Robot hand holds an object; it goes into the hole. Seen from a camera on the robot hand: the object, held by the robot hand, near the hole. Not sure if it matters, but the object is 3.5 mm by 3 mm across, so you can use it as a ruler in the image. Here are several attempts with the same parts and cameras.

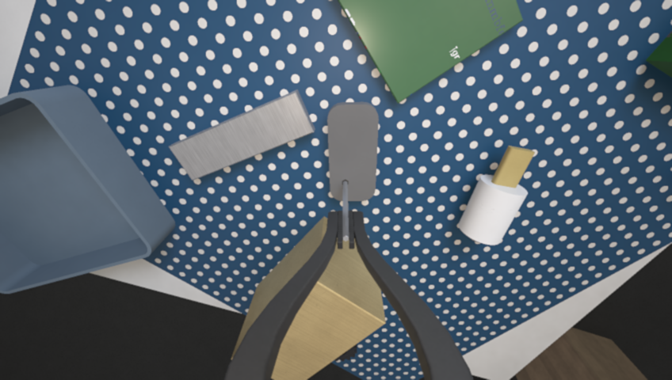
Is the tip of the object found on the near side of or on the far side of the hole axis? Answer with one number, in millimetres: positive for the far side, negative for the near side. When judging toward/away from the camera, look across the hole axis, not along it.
0
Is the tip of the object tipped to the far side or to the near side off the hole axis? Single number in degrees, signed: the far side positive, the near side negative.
0
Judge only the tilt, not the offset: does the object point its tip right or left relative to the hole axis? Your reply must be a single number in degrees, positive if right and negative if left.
0
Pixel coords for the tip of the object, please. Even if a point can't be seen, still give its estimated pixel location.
(345, 182)
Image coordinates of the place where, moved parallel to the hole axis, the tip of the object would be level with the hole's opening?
(345, 182)

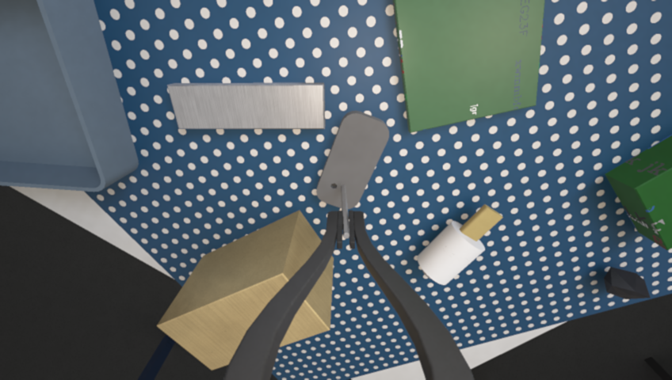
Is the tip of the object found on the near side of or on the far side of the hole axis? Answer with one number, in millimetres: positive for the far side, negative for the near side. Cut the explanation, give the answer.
0
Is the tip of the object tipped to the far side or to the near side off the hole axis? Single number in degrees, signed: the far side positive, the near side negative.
4
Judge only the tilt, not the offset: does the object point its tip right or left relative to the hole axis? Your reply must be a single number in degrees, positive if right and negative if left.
-1
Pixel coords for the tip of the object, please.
(343, 186)
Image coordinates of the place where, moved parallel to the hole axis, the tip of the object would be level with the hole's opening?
(343, 186)

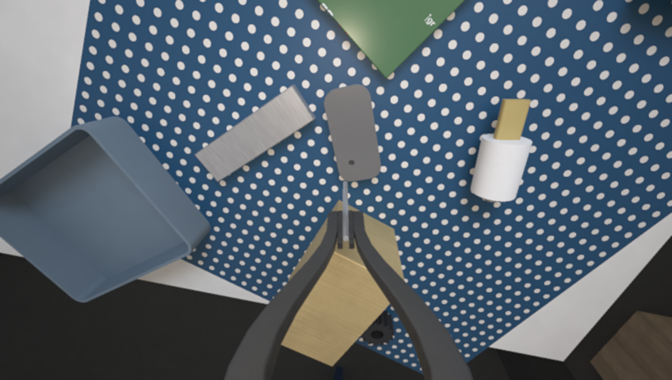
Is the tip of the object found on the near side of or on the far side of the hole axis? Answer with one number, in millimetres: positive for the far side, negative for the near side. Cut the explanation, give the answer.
8
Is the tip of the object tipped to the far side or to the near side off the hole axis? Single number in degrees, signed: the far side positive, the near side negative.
-2
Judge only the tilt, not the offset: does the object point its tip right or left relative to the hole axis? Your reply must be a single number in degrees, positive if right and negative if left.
-3
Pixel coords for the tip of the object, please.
(345, 182)
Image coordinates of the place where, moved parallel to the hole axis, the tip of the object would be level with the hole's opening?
(346, 172)
